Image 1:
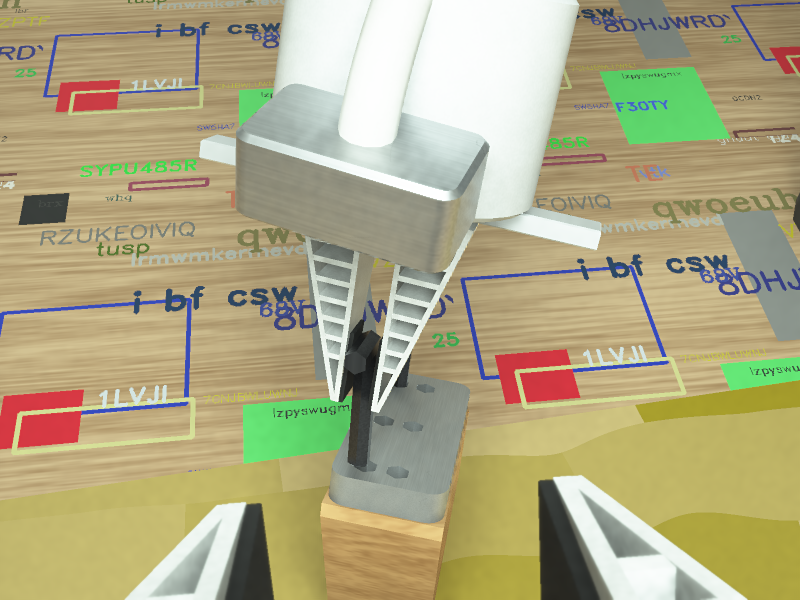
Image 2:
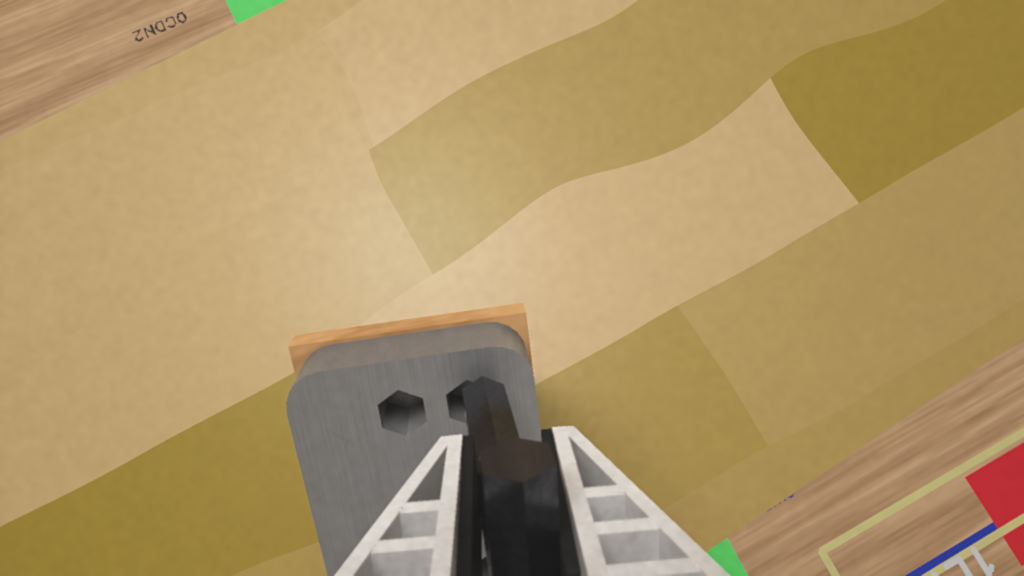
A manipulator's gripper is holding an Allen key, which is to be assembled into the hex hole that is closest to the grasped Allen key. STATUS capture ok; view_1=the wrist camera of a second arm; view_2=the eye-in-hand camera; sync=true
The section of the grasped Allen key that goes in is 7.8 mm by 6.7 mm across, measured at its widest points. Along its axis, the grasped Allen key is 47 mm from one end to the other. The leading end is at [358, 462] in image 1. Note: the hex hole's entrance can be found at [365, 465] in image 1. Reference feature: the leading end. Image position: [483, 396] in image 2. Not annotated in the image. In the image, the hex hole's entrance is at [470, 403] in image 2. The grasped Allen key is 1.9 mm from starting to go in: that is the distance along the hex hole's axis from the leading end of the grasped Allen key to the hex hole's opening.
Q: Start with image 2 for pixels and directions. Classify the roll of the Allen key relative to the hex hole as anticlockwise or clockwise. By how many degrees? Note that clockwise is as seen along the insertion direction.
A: Clockwise, 3.0°

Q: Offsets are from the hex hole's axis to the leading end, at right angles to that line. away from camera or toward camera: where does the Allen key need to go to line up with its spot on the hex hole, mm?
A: away from camera, 2 mm

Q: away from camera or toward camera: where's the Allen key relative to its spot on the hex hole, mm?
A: toward camera, 2 mm

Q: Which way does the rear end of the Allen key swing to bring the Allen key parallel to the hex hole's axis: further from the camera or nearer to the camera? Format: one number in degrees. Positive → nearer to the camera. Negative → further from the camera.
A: -0.2

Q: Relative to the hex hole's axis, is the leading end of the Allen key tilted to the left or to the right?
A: Left

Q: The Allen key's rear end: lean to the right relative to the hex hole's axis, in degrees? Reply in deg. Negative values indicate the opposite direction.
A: 2.8

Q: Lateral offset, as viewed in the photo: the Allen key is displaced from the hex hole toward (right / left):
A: Right
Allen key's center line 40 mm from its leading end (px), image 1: [366, 354]
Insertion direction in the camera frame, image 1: [-0.13, 0.93, 0.34]
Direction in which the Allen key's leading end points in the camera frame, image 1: [-0.09, 0.94, 0.34]
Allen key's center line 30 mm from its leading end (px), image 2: [508, 509]
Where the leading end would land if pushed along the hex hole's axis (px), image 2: [483, 391]
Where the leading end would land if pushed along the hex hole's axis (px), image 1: [357, 467]

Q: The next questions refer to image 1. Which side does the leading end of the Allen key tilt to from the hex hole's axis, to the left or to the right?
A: Right
